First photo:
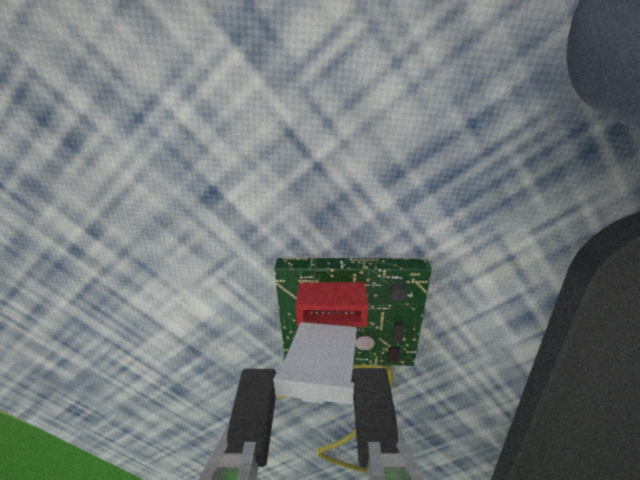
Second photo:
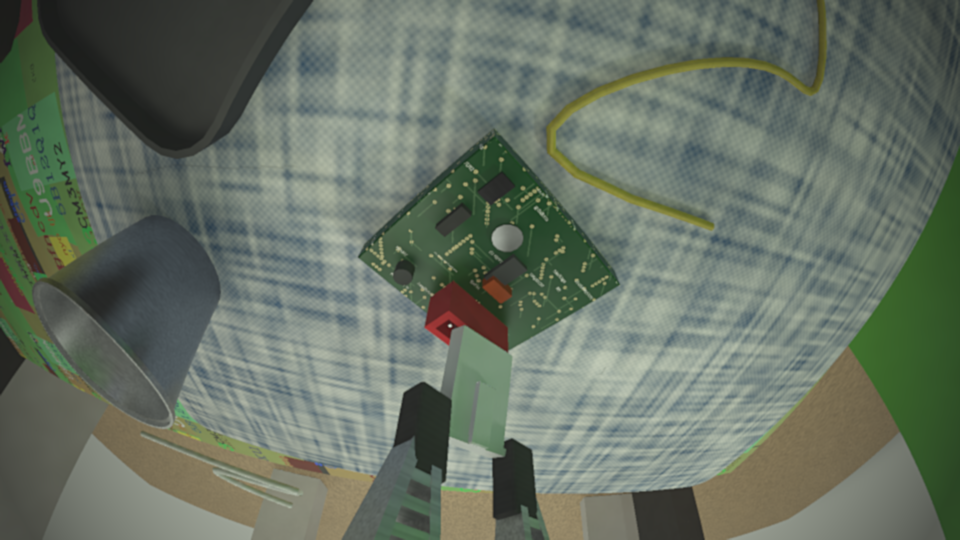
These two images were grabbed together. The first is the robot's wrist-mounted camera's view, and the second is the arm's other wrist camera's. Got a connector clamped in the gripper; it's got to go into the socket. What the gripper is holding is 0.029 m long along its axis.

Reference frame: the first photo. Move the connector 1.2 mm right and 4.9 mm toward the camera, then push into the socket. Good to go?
No. Swing the connector's back end 7 degrees right and 13 degrees away from the camera, pivoting on its tip. Then make that move, and slide it straight in.

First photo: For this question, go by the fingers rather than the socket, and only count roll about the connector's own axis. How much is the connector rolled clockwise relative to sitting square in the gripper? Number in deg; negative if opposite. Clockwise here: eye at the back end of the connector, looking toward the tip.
+1

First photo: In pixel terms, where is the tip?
(328, 330)

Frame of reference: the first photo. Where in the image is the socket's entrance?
(331, 316)

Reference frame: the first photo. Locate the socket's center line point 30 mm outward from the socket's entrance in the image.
(330, 398)

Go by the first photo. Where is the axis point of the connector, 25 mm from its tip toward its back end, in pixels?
(315, 381)

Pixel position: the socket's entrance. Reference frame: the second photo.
(467, 343)

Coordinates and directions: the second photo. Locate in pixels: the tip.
(483, 342)

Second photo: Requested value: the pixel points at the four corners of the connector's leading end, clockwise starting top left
(452, 329), (464, 324), (512, 355), (500, 358)

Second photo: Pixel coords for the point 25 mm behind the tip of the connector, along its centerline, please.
(470, 433)

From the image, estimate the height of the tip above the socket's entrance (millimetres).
1.6 mm

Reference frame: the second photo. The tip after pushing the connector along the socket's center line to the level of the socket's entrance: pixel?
(483, 338)

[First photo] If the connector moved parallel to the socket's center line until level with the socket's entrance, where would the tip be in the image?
(328, 326)

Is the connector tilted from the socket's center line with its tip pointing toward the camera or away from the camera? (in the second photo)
toward

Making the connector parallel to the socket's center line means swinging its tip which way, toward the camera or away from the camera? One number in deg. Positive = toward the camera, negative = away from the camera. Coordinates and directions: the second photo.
-14
